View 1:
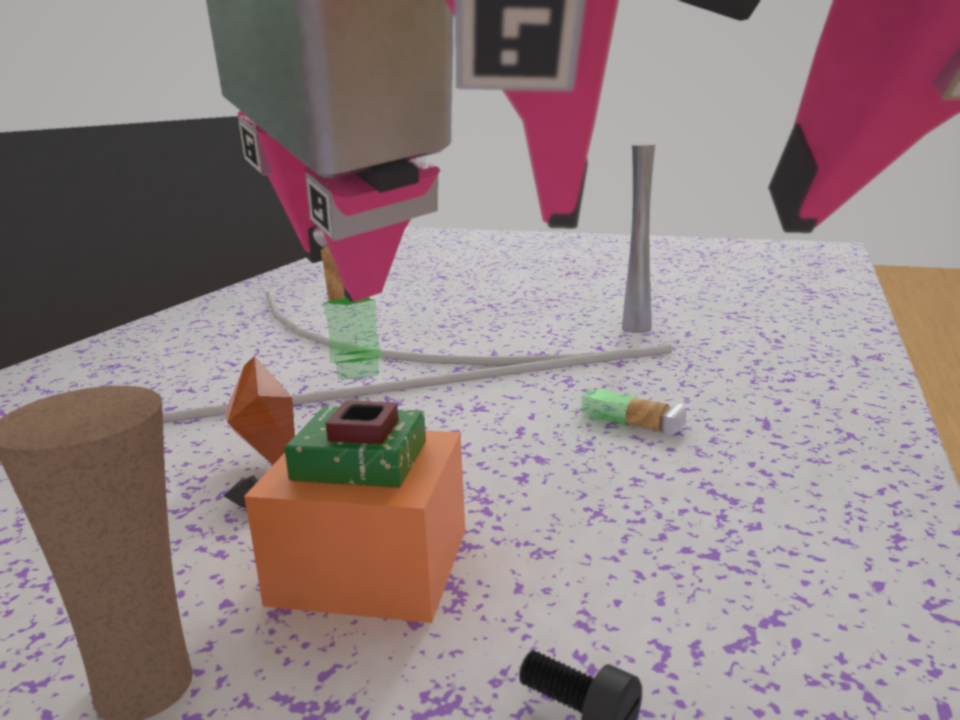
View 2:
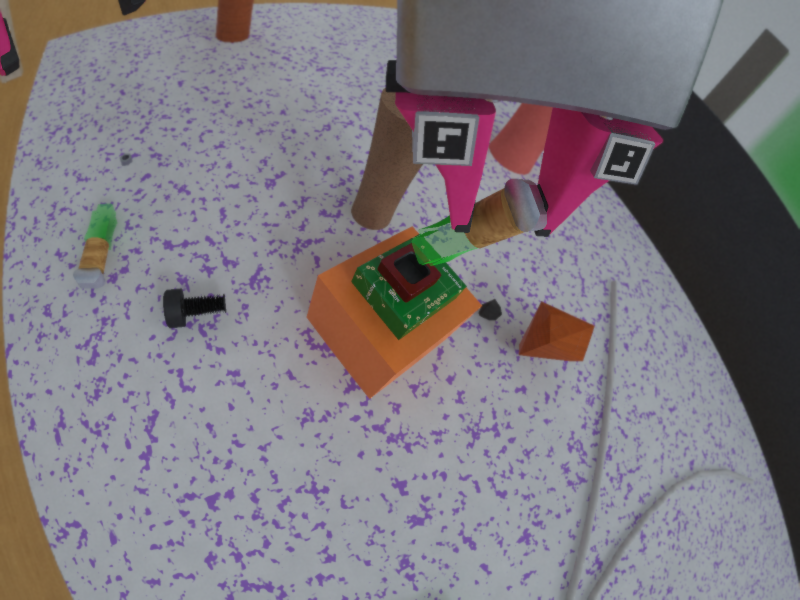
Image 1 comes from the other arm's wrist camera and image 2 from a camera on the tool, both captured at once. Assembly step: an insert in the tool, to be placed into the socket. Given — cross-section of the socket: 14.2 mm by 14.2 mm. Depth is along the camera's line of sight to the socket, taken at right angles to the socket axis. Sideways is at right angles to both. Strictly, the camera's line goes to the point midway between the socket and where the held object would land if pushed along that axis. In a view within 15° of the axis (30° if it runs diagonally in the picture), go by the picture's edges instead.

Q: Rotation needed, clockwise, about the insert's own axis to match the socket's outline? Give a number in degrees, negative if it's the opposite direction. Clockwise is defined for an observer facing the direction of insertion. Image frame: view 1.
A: -12
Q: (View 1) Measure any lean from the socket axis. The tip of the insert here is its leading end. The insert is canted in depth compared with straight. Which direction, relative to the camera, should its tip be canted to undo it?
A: Away from the camera
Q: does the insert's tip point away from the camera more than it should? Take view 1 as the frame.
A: no
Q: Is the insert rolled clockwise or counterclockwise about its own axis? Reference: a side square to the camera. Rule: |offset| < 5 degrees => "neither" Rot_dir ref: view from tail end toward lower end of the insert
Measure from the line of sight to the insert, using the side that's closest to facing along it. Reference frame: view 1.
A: clockwise
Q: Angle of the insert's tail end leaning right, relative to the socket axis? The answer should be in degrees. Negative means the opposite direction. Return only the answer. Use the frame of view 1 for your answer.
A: -1
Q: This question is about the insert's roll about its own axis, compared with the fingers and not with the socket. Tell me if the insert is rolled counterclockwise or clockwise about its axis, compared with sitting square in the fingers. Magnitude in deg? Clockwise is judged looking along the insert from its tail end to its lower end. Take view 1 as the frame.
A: 25 degrees counterclockwise
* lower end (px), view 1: [358, 377]
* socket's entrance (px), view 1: [362, 412]
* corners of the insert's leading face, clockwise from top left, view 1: [337, 379], [363, 375], [380, 375], [354, 379]
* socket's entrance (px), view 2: [412, 267]
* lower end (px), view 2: [423, 250]
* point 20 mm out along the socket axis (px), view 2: [427, 244]
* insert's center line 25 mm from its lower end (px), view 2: [464, 232]
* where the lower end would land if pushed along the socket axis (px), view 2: [412, 267]
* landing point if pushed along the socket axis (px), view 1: [362, 412]
